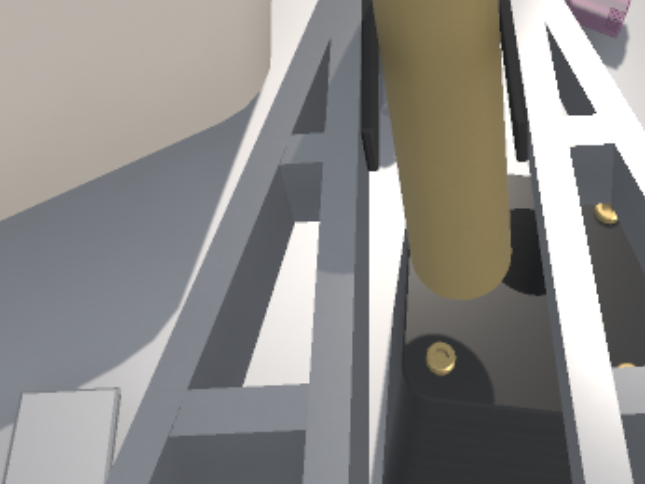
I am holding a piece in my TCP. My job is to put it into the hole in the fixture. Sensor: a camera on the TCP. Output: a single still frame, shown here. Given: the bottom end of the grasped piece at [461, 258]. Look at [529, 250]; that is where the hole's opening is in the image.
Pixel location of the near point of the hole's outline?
[521, 292]
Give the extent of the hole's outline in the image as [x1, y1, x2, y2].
[483, 208, 576, 295]
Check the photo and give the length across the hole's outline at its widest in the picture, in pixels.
98 px
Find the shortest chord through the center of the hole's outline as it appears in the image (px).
81 px
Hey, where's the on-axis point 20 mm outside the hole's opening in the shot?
[550, 172]
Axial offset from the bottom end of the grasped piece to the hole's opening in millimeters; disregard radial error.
12.5 mm
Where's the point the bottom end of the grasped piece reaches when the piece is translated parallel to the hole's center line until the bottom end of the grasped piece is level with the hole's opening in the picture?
[451, 306]
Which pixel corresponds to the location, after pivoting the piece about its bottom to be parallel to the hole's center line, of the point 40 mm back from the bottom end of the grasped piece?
[499, 70]
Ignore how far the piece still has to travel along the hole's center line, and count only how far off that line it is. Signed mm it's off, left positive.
9.5 mm
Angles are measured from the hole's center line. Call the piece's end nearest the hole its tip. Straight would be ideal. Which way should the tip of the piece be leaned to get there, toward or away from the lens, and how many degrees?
Toward the lens, 3°
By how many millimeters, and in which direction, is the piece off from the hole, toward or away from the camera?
12.9 mm toward the camera
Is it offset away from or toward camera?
Toward
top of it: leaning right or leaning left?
left
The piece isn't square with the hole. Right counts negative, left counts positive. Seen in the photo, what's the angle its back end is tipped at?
9°
